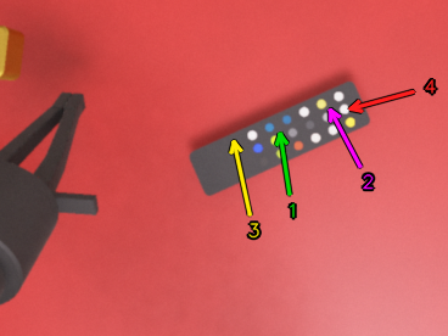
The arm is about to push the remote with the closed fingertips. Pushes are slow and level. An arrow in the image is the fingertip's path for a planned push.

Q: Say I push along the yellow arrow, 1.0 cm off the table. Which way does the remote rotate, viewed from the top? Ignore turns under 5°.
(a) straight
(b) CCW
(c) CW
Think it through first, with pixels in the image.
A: The push goes from (249, 214) to (234, 141).
In the image, it goes mostly up.
The center of mass is at (280, 137).
The push's line passes left of the center of mass.
Pushing up, left of the center of mass, turns it clockwise.
Answer: c
